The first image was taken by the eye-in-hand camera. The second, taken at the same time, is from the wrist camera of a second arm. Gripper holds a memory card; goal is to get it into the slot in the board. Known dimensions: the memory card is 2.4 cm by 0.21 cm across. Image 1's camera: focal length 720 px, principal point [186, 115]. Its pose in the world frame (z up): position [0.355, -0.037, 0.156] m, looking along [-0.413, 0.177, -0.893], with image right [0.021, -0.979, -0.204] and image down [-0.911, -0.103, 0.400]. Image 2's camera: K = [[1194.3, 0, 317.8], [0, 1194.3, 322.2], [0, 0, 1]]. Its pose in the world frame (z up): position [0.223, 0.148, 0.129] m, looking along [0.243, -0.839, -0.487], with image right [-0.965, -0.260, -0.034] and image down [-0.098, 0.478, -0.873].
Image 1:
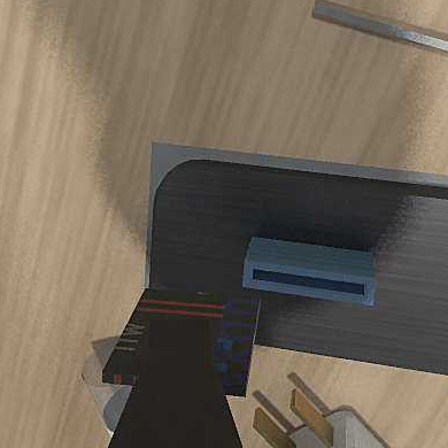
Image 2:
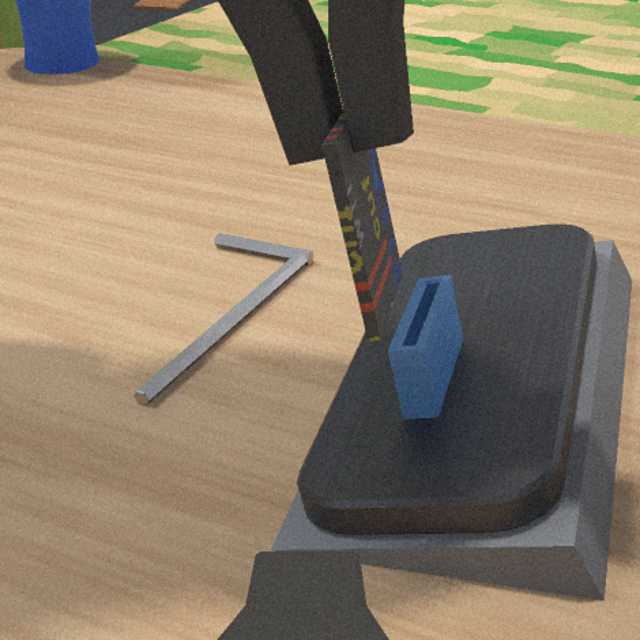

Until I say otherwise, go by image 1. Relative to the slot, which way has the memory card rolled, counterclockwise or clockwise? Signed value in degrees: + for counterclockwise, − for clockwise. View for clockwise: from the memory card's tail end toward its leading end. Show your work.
Across its leading end, its midline runs from [145, 292] to [260, 301]
Matched to the slot, that would run from [145, 289] to [260, 305]
So it's rolled about 4° counterclockwise
Answer: 4

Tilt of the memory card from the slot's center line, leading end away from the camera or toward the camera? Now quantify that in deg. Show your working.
Leading end at [202, 296]
10 mm back along its center line: [194, 320]
If it were straight, that would be at [193, 320]
The difference has a component of 0.5 px toward the camera
At about 4.65 px/mm, that's 0.5 / 4.65 = 0.1 mm
Its tail end leans asin(0.1 / 10) = 1° that way, so its leading end points away from the camera
Answer: Away, 1°

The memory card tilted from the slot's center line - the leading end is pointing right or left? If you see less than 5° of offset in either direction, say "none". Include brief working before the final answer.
Leading end at [202, 296]
10 mm back along its center line: [194, 320]
If it were straight, that would be at [193, 320]
The difference has a component of 1.1 px right
At about 5.17 px/mm, that's 1.1 / 5.17 = 0.2 mm
Its tail end leans asin(0.2 / 10) = 1° that way, so its leading end points left
Answer: none
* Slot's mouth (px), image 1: [308, 282]
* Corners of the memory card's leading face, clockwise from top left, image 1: [145, 287], [260, 296], [260, 306], [145, 297]
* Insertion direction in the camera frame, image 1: [0.20, -0.21, 0.96]
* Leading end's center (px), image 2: [386, 306]
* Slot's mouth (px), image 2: [420, 311]
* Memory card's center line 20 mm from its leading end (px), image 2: [360, 191]
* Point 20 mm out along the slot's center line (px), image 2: [399, 210]
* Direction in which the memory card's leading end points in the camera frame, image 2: [0.22, 0.88, 0.41]
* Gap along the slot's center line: 12.2 mm
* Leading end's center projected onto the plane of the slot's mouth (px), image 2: [401, 371]
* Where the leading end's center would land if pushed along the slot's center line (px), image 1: [211, 272]

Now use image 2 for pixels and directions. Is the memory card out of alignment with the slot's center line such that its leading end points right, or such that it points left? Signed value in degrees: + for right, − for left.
0
